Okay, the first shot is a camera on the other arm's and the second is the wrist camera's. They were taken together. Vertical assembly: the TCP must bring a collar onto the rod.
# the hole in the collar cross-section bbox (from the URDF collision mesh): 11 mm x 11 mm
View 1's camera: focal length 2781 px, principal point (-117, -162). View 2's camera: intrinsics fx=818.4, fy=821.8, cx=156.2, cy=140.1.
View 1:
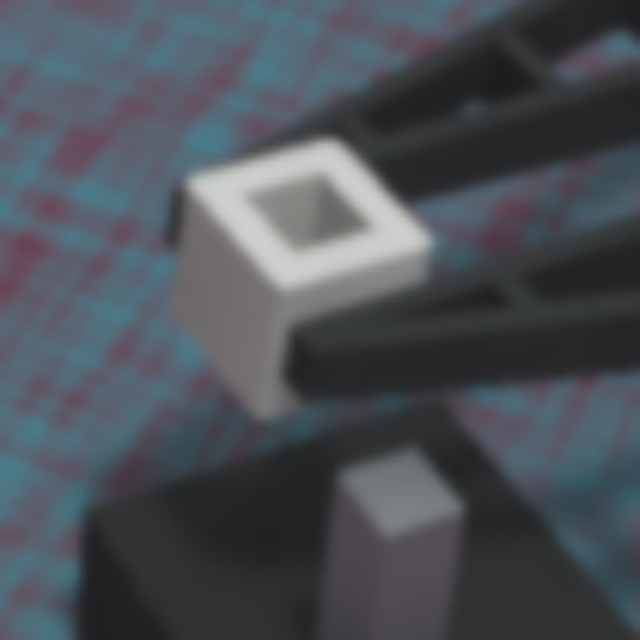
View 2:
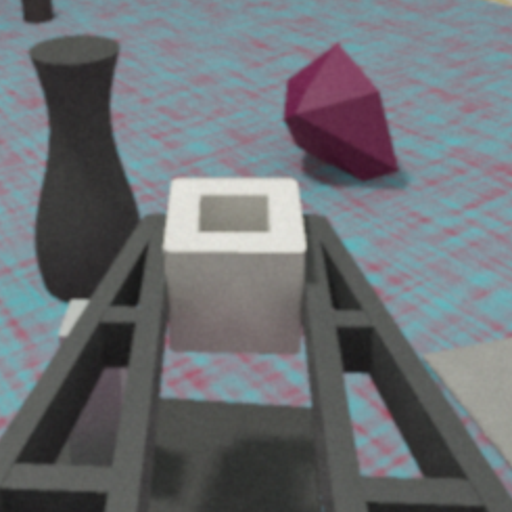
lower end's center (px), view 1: (286, 343)
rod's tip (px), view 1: (400, 491)
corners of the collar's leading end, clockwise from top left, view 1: (166, 310), (311, 267), (408, 376), (258, 423)
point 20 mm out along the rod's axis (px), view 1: (420, 352)
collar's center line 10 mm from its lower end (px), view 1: (297, 275)
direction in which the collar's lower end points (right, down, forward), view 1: [-0.05, 0.85, 0.52]
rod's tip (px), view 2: (94, 318)
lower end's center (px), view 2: (234, 312)
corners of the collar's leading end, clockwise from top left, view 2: (176, 274), (292, 275), (301, 356), (168, 353)
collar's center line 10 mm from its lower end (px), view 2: (234, 261)
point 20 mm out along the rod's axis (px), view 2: (85, 213)
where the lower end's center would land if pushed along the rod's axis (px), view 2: (234, 322)
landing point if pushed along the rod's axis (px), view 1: (284, 356)
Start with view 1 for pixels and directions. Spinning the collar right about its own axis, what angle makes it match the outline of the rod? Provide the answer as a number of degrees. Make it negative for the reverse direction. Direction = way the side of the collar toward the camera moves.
-2.5
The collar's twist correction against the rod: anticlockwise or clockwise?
The twist correction is clockwise.
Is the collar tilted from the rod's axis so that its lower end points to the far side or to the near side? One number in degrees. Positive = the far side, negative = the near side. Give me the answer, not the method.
-1.2
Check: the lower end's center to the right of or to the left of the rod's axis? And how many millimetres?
left, 14.5 mm
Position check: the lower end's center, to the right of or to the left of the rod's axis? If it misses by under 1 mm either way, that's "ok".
left
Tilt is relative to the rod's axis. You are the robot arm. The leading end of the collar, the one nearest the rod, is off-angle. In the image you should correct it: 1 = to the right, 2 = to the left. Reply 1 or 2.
1
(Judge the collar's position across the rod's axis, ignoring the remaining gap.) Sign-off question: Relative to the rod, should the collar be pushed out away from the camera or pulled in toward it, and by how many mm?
In toward the camera, 18.3 mm
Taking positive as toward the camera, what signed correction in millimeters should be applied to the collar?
+18.3 mm
